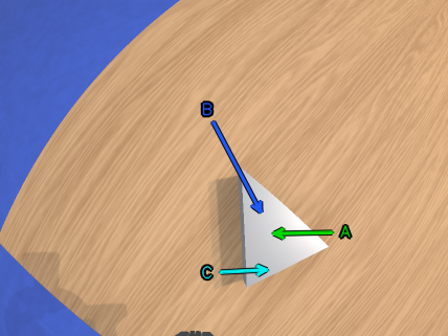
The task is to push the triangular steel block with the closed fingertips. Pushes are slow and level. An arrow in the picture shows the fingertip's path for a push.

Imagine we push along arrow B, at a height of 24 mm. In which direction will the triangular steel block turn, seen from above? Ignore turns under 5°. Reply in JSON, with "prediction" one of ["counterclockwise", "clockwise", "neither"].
{"prediction": "neither"}
